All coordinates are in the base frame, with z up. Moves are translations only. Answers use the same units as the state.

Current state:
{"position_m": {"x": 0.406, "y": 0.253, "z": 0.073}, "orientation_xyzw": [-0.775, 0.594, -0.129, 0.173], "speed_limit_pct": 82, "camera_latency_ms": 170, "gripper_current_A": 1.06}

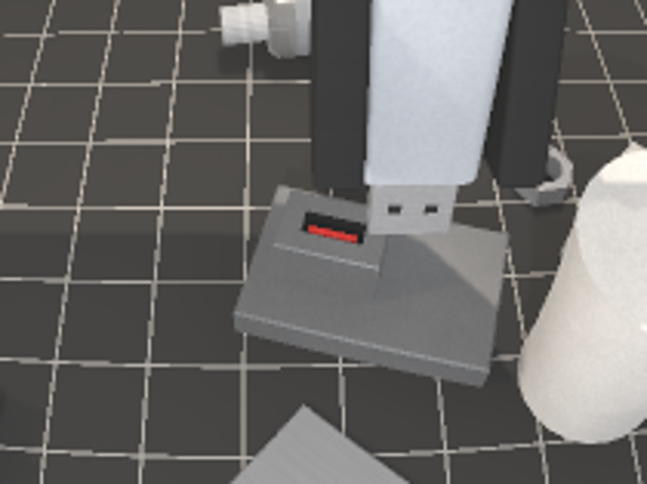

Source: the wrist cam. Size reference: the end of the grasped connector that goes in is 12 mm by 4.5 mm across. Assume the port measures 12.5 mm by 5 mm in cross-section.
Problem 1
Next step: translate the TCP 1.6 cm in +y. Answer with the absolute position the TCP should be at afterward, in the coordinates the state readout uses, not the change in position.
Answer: {"x": 0.406, "y": 0.269, "z": 0.073}
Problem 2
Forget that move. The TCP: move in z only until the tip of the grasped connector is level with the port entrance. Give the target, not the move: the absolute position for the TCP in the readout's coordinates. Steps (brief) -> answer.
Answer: Now at {"x": 0.406, "y": 0.253, "z": 0.073}
Move by {"x": 0.000, "y": 0.000, "z": -0.033}
x: 0.406 + 0.000 = 0.406
y: 0.253 + 0.000 = 0.253
z: 0.073 - 0.033 = 0.040
=> {"x": 0.406, "y": 0.253, "z": 0.040}
